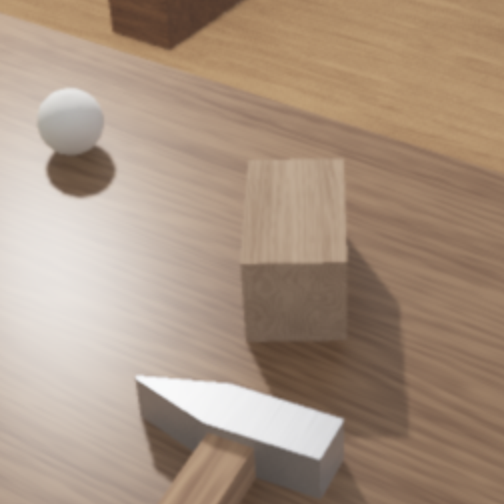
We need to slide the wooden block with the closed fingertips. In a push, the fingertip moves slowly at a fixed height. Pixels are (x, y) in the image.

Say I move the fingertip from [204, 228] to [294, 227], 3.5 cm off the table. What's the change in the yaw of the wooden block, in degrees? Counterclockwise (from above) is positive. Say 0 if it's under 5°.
-29
